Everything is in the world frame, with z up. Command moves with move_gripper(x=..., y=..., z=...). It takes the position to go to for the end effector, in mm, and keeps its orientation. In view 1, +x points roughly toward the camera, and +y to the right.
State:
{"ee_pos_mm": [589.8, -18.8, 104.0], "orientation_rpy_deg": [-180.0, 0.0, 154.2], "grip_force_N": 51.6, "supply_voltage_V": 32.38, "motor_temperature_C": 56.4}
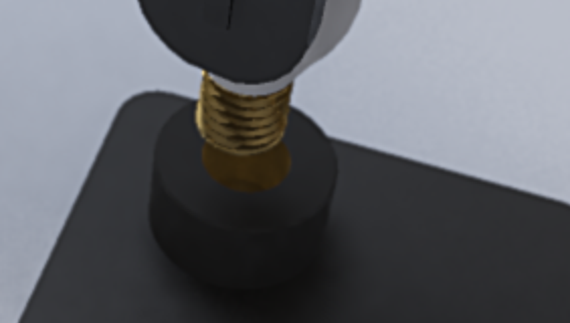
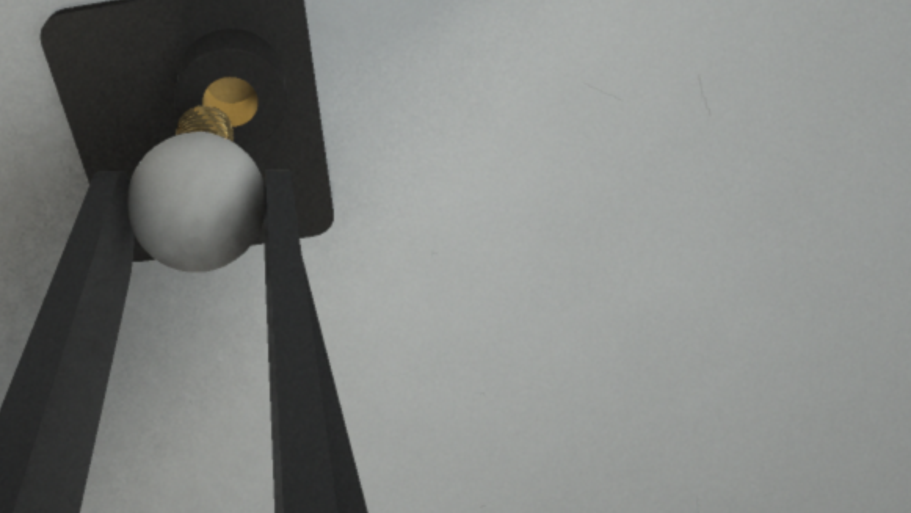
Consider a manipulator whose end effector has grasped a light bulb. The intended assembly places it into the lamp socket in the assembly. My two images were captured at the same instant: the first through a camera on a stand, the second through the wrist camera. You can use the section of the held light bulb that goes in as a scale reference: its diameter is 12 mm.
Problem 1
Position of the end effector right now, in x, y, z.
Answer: [589.8, -18.8, 104.0]

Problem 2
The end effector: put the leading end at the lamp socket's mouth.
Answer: move_gripper(x=585.0, y=-16.8, z=91.9)
